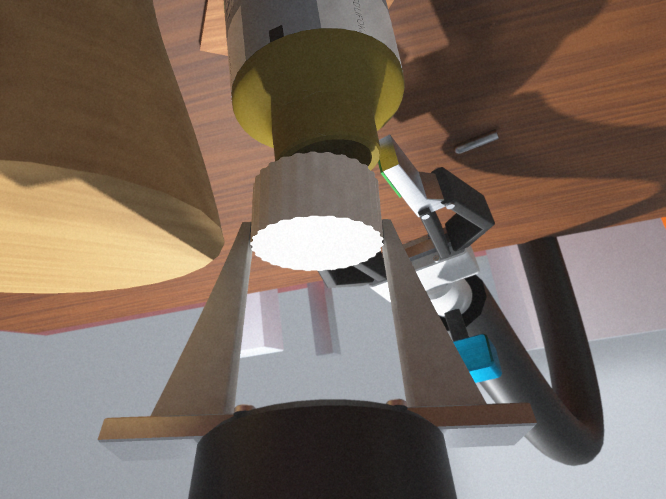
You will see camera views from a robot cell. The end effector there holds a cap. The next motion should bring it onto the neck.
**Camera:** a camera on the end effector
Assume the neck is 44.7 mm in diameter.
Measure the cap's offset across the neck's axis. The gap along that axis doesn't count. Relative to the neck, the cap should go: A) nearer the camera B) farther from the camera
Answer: B
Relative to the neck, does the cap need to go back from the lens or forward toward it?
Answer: Back from the lens, 2.4 mm.
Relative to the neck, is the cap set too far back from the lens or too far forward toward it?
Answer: Too far forward toward the lens, 2.4 mm.
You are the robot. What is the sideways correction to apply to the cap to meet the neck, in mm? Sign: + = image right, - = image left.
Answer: +6.9 mm
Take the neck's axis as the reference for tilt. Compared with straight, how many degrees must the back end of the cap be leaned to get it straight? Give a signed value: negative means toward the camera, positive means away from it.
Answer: +6°
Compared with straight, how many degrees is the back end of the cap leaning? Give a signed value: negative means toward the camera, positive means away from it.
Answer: -6°
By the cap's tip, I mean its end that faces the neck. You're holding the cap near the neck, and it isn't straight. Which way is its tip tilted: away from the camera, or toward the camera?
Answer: away
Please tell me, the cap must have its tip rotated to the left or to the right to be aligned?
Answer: To the left.
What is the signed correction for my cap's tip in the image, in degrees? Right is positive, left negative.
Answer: -6°
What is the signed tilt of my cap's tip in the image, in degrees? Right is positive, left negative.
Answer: 6°
